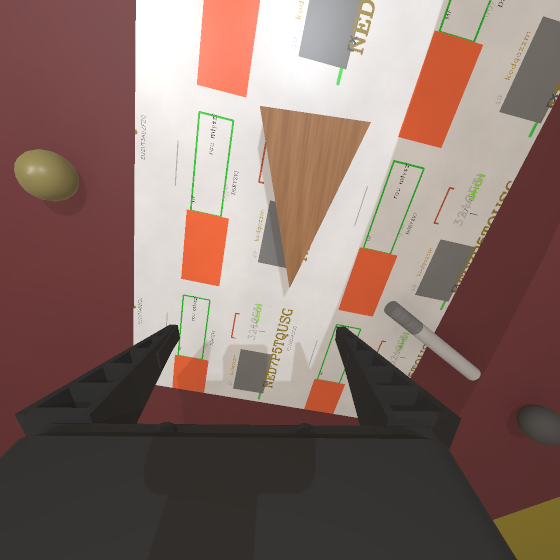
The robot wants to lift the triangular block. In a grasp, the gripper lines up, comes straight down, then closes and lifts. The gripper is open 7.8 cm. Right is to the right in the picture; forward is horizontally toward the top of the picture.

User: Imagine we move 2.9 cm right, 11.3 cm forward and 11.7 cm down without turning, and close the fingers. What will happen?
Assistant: A finger hits the triangular block on the way in.

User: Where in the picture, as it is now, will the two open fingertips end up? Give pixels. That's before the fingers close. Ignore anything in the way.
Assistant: [252, 116] and [355, 118]
